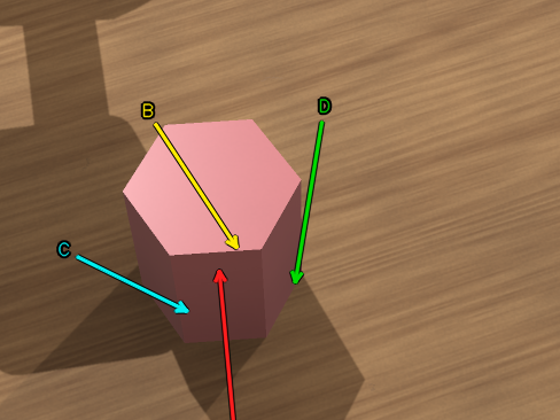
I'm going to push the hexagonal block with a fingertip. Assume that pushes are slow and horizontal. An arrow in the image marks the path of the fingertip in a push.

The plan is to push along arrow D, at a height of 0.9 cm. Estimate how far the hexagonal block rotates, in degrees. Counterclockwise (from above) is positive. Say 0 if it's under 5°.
-26
